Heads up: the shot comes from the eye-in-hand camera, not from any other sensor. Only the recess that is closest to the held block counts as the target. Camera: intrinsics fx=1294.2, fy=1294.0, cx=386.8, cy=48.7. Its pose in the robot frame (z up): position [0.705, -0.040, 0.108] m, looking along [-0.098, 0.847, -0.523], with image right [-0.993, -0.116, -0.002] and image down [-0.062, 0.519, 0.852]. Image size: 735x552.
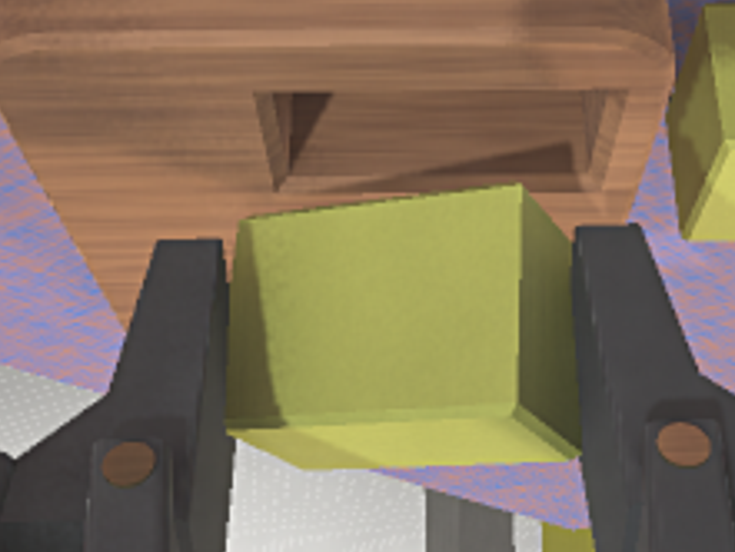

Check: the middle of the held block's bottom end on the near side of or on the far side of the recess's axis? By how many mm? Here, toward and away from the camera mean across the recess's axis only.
far side, 4 mm
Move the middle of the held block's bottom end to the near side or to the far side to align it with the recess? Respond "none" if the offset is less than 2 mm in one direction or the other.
near side
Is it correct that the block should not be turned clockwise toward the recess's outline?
No
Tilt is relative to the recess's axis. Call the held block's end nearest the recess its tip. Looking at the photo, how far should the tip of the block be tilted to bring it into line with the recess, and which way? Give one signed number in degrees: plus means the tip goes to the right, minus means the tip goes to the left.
-4°
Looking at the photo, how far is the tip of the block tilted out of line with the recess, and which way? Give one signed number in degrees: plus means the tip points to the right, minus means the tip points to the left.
4°
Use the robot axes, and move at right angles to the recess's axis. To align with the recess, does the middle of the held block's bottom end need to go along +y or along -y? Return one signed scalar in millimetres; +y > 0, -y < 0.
-4
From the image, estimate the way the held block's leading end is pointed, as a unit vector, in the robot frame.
[-0.07, -0.03, -1.00]
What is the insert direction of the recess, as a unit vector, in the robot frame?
[0.00, 0.00, -1.00]
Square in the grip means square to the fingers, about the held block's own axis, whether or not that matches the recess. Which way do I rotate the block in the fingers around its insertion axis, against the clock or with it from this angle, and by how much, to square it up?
With the clock, 24°
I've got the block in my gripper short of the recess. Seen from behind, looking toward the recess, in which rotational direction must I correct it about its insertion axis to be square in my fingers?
Clockwise
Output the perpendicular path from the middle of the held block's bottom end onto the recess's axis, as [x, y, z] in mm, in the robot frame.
[-2.8, -4.1, 0.0]
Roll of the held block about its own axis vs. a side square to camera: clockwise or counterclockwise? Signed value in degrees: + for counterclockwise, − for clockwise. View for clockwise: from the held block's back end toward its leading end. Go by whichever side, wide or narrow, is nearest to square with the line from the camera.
26
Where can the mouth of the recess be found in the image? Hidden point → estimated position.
x=439, y=145
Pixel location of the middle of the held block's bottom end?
x=411, y=229
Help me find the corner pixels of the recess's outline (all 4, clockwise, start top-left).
x=269, y=99, x=612, y=96, x=589, y=186, x=287, y=188
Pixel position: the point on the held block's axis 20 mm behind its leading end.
x=399, y=401
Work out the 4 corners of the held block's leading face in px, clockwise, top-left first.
x=251, y=215, x=516, y=180, x=570, y=243, x=323, y=269
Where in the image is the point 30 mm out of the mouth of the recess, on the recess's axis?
x=444, y=400
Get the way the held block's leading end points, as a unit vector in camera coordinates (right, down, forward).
[0.07, -0.86, 0.51]
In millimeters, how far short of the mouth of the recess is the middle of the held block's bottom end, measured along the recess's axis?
9 mm
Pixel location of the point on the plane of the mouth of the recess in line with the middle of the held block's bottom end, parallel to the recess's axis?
x=410, y=160
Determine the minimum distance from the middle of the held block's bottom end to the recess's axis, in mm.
5 mm
